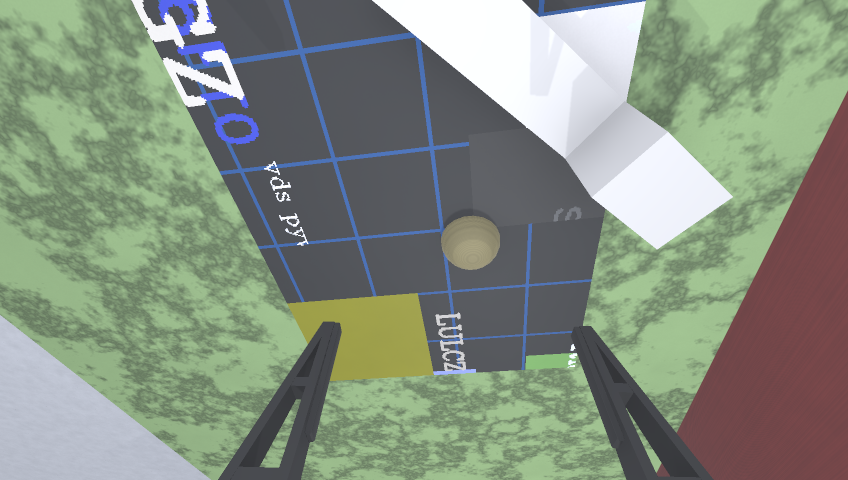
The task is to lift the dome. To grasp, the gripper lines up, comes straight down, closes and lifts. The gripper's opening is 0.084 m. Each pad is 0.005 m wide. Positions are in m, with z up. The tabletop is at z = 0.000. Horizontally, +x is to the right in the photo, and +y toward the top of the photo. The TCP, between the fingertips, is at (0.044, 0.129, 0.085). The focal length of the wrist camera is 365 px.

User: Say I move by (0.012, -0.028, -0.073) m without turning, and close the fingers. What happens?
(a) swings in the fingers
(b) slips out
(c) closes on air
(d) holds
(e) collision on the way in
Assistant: b

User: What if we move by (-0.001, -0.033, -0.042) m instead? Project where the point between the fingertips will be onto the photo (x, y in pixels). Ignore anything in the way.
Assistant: (445, 305)

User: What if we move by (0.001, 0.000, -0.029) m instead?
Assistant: (453, 274)

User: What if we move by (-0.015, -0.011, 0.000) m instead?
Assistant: (414, 346)

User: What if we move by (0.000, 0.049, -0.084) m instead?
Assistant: (452, 118)
